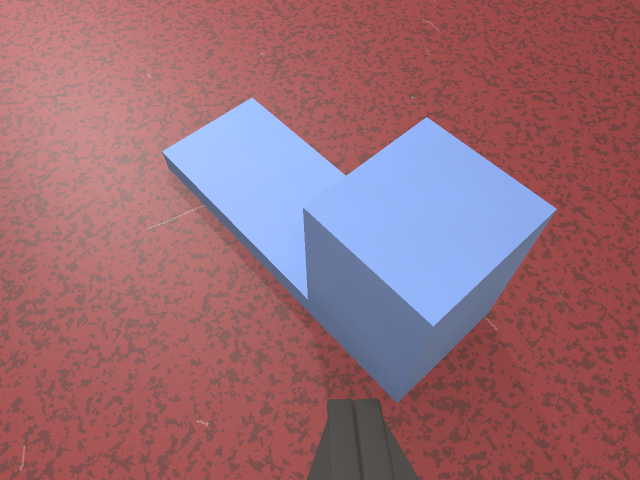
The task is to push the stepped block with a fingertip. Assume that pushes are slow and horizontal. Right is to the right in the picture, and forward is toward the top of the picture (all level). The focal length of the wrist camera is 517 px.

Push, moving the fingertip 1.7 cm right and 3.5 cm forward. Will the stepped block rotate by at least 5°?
Yes.

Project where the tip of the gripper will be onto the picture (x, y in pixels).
(399, 305)

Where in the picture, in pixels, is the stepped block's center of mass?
(370, 246)
